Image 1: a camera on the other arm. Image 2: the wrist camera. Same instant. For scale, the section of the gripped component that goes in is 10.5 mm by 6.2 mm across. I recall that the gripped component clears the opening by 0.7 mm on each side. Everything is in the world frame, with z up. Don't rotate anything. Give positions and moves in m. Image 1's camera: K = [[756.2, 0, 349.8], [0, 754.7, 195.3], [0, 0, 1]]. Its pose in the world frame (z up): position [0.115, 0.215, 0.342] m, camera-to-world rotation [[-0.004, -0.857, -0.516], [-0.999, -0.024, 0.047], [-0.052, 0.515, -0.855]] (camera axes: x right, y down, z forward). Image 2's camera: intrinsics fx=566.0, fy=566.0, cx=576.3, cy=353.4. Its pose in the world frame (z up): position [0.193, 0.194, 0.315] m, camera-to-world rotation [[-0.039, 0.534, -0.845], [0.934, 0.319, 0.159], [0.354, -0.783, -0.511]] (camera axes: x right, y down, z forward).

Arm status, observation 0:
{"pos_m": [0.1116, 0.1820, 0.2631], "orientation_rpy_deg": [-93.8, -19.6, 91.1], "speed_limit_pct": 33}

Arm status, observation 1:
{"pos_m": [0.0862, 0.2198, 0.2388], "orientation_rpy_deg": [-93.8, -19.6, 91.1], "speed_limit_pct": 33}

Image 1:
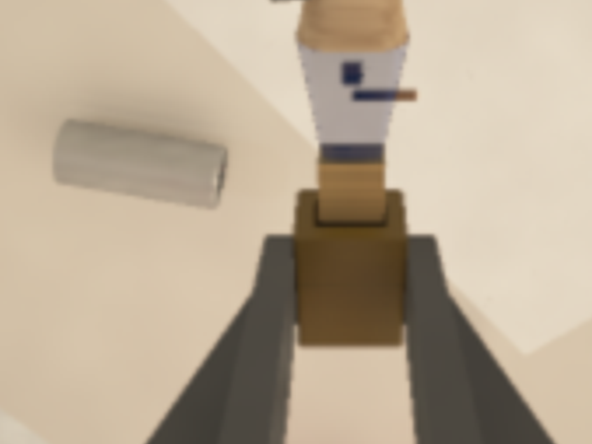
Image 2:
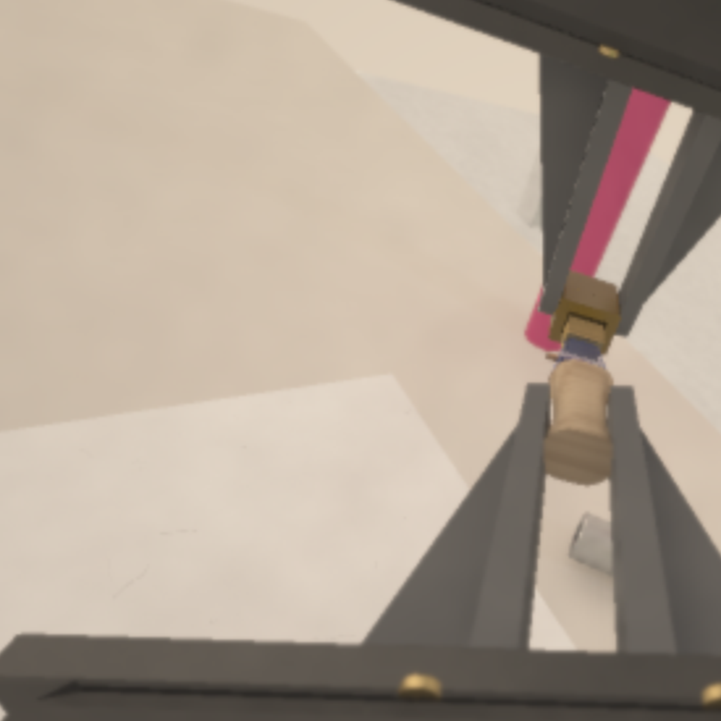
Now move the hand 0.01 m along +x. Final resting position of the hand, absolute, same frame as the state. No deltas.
[0.0962, 0.2198, 0.2388]
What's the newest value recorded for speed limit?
33%
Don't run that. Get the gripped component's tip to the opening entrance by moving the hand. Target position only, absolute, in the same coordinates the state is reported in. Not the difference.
[0.0860, 0.2200, 0.2393]
